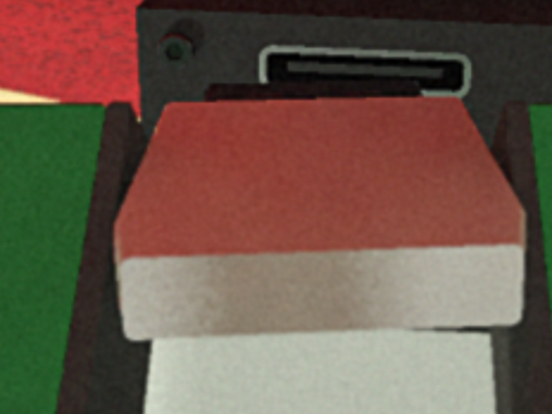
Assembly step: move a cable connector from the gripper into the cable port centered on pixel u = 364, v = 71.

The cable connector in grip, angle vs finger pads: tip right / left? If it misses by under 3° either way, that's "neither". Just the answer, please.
Left
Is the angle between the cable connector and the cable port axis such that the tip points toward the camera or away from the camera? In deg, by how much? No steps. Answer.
6° away
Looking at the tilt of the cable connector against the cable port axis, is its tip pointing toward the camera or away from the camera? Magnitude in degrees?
6° away
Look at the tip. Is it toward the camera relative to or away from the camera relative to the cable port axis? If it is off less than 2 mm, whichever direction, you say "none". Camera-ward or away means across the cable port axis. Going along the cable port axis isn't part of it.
none
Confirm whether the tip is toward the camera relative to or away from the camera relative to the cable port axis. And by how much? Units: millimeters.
0.2 mm toward
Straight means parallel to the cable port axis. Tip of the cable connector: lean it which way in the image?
Right
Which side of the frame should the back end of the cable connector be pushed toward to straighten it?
Left
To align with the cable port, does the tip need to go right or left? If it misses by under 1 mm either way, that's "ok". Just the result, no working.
Right
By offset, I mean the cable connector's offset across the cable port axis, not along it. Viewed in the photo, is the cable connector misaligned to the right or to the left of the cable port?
Left
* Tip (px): (312, 96)
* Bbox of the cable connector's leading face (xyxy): [204, 78, 418, 114]
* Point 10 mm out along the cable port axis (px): (361, 101)
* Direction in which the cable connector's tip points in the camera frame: [-0.07, -0.22, 0.97]
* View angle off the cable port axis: 22°
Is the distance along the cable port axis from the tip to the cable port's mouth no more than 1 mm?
No
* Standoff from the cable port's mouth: 11.6 mm
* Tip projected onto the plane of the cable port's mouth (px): (320, 63)
